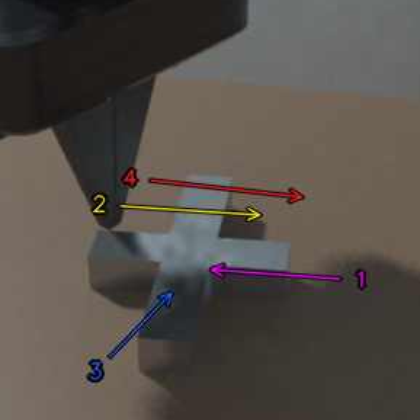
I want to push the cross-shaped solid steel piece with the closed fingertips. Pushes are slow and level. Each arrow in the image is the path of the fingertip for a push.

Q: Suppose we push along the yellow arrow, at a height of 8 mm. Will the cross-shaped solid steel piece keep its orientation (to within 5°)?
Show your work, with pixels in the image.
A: The push goes from (120, 206) to (259, 214).
In the image, it goes mostly right.
The center of mass is at (189, 265).
The push's line passes above the center of mass.
Pushing right, above the center of mass, turns it clockwise.
Answer: No.
